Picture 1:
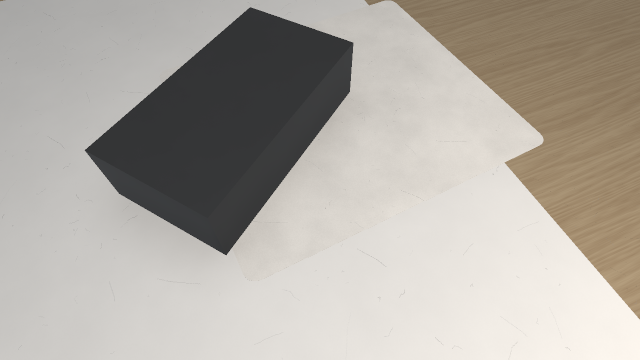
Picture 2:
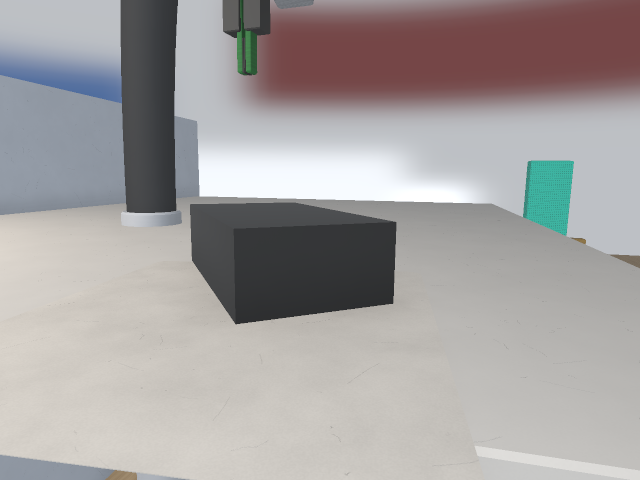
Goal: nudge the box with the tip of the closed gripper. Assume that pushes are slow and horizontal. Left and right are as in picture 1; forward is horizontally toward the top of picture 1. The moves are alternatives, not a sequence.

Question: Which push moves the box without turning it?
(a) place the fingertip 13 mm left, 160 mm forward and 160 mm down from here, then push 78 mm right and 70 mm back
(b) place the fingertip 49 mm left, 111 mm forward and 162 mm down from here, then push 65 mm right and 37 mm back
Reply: (b)

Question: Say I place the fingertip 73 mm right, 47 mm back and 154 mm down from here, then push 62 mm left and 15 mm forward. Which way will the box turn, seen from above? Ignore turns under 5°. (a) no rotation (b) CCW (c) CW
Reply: c

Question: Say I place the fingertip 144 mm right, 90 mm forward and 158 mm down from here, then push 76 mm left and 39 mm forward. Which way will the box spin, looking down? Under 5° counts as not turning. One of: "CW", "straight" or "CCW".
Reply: CCW

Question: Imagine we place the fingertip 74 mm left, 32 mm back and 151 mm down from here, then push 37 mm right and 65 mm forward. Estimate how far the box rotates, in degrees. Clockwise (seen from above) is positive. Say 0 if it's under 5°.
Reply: 13

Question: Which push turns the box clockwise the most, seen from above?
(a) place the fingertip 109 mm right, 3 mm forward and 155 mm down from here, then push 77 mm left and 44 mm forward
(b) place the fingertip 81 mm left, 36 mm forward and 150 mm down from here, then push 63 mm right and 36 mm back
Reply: (a)

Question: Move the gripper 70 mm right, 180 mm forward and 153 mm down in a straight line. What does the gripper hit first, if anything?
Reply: The box
